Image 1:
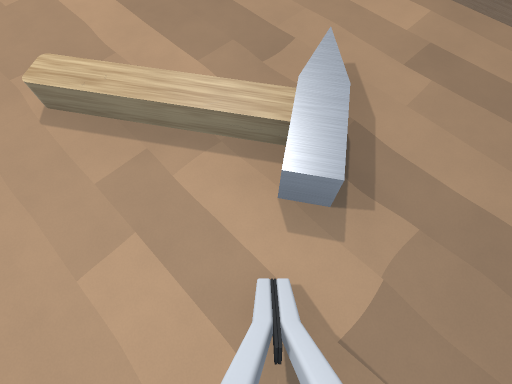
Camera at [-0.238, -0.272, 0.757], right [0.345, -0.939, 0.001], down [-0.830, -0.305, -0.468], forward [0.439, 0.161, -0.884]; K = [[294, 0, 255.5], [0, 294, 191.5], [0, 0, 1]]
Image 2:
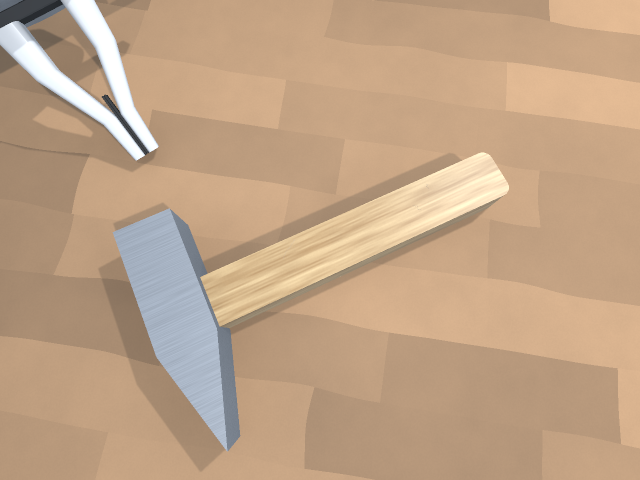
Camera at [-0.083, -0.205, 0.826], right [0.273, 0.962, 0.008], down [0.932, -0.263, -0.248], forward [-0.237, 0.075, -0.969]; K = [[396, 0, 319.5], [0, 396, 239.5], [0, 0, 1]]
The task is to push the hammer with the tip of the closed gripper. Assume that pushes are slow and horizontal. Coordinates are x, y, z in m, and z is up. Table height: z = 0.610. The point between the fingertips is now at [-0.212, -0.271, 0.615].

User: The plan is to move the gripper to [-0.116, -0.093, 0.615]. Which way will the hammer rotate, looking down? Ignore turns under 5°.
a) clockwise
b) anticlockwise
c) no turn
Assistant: a

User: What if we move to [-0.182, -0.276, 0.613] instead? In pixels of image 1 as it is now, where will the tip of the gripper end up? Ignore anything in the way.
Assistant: [301, 234]
